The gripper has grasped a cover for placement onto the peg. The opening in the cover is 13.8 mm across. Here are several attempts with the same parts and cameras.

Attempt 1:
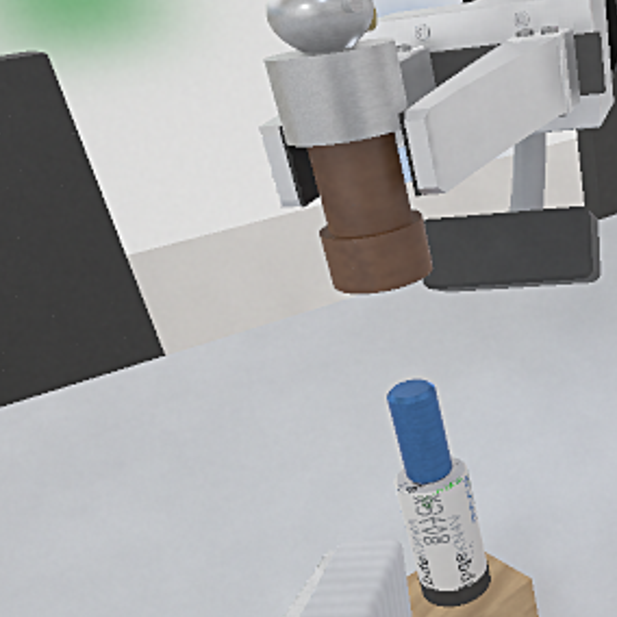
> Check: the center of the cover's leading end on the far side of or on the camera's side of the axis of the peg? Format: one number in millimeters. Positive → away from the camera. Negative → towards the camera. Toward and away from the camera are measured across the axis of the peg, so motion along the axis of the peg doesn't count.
0.0

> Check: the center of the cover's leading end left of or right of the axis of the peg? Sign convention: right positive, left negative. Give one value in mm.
0.0

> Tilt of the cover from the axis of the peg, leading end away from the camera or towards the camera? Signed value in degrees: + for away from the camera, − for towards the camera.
0

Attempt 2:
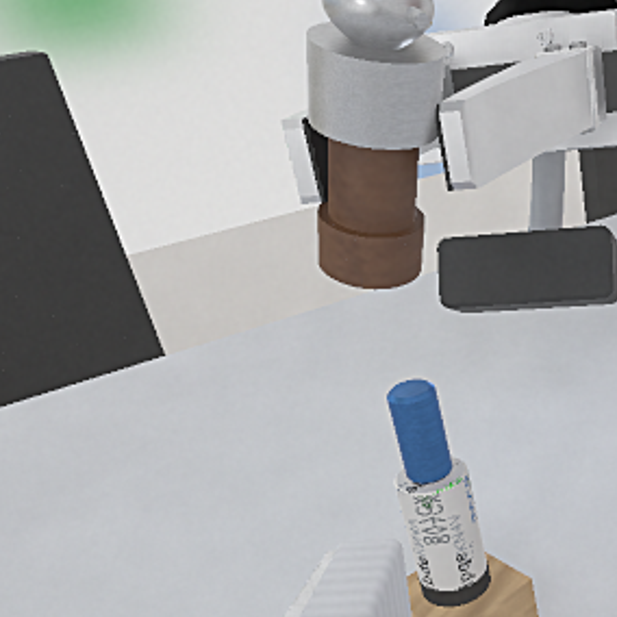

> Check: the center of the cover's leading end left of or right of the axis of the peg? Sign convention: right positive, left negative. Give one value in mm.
-2.3

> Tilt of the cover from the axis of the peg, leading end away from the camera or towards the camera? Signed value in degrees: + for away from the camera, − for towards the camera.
+13

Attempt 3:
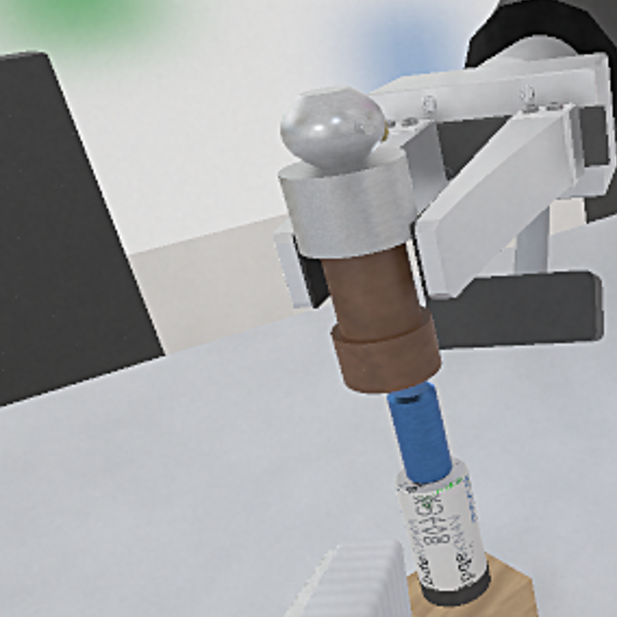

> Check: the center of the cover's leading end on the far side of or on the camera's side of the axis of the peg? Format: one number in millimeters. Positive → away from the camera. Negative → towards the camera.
-7.7

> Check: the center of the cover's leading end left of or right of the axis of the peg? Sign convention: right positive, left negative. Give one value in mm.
-3.1

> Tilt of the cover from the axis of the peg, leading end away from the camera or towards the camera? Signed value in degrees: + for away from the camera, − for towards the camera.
0

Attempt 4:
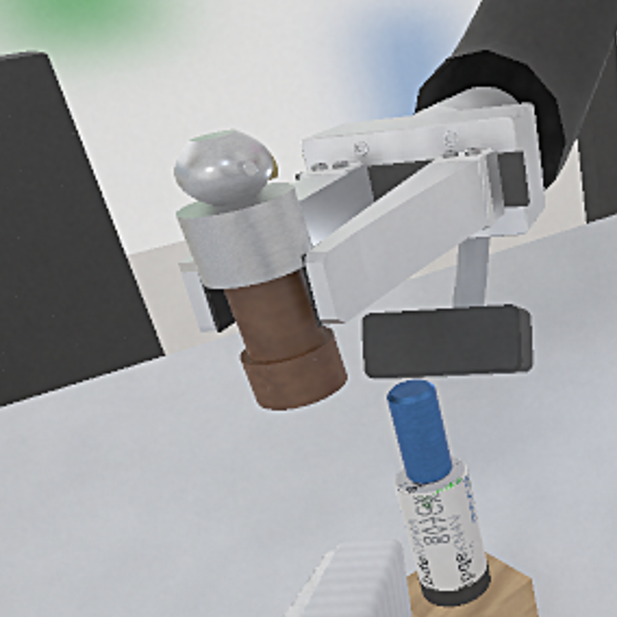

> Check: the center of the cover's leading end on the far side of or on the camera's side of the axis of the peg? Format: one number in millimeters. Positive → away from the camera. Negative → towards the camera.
+12.8

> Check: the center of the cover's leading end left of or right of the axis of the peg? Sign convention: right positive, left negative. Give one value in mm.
-26.3

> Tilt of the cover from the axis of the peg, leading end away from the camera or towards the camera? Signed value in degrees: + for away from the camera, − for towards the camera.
-1

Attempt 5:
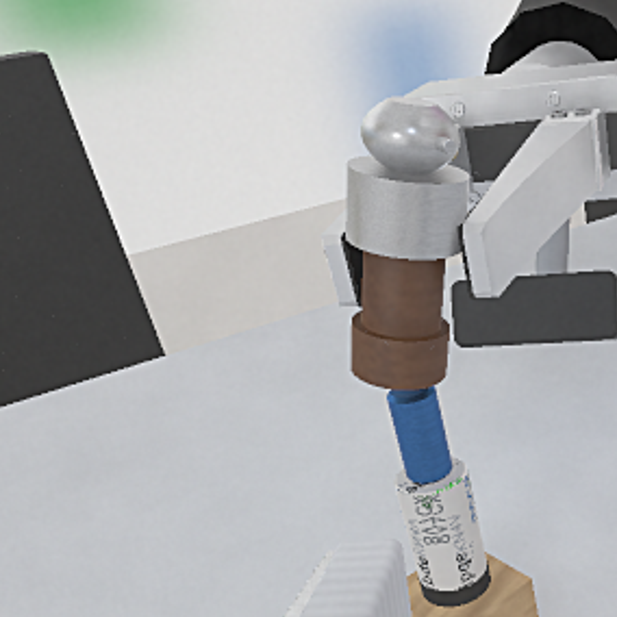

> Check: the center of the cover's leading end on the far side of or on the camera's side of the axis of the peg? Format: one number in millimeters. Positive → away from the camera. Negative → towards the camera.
+0.5

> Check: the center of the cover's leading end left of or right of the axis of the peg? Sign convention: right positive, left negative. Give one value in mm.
-1.7

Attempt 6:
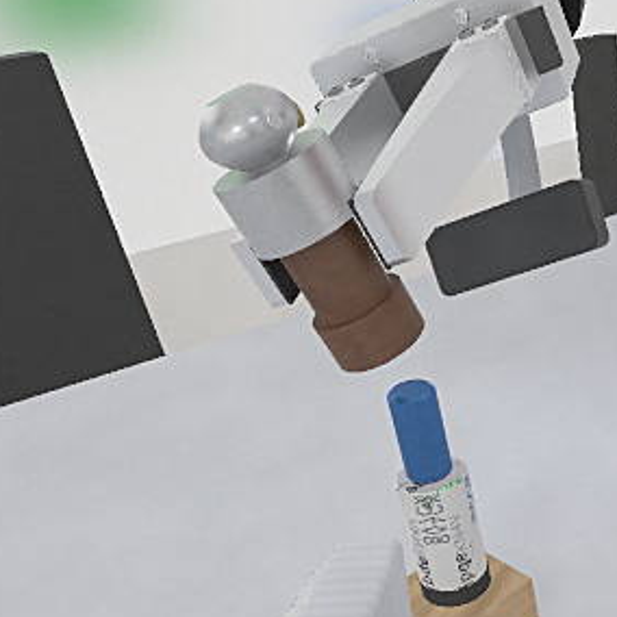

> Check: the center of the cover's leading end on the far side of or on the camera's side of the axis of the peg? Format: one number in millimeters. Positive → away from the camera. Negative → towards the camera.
+1.2

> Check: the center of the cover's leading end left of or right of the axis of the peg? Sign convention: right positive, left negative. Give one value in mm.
-4.1

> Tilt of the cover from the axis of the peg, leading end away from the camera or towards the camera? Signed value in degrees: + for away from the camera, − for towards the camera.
+3
